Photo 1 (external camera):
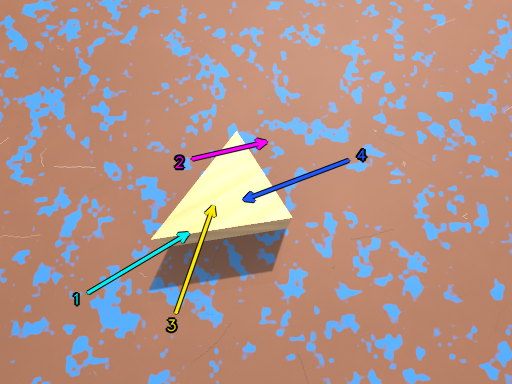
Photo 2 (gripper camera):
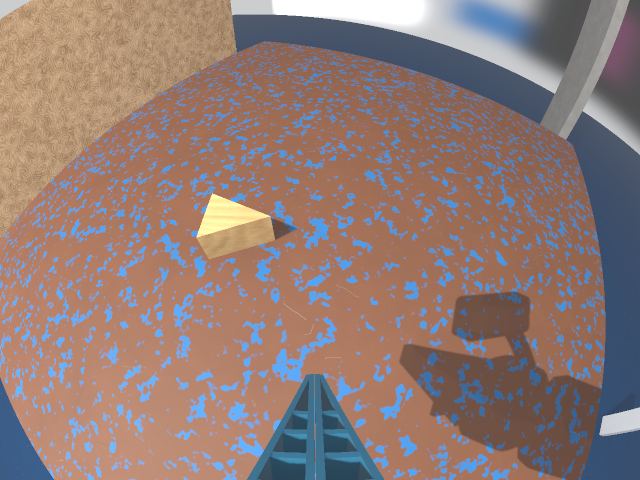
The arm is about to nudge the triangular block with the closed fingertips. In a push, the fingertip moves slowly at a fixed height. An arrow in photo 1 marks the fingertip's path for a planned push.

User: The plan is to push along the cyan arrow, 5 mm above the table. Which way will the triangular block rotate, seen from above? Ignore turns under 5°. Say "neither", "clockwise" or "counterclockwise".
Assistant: neither
